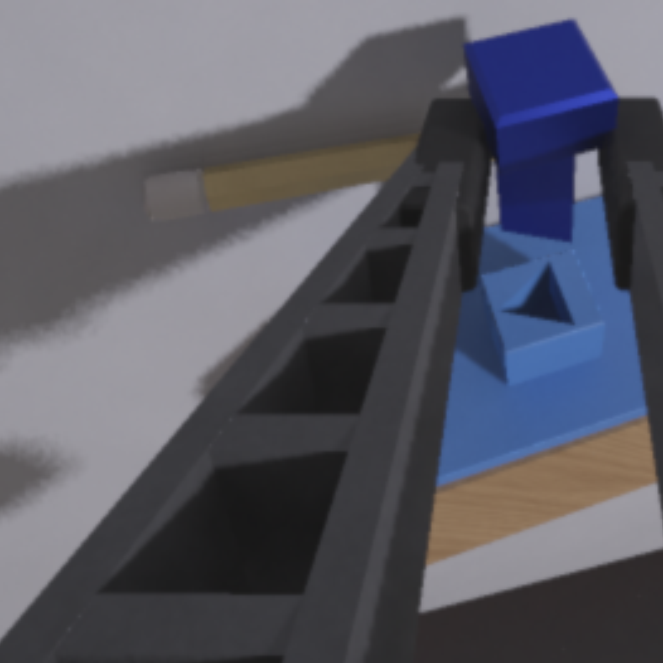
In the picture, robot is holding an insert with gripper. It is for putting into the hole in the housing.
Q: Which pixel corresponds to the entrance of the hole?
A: (540, 298)
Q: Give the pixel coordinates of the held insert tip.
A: (540, 219)
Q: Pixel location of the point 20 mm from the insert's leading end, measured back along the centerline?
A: (539, 148)
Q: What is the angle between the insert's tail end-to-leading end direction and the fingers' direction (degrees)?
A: 67 deg
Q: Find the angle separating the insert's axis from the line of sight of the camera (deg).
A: 34 deg
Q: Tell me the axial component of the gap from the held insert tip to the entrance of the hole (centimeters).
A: 2.0 cm
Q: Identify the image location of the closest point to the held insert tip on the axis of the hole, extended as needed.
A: (539, 241)
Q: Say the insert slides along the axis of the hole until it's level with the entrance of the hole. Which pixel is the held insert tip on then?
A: (541, 277)
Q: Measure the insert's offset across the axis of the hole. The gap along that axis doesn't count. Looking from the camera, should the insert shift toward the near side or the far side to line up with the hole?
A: Near side
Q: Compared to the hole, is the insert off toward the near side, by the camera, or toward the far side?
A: Toward the far side, 5 mm.
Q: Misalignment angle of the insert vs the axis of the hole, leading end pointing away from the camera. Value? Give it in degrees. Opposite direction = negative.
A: 0
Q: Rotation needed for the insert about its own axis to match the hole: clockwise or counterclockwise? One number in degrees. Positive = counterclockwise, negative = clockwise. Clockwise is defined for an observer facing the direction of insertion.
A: 0
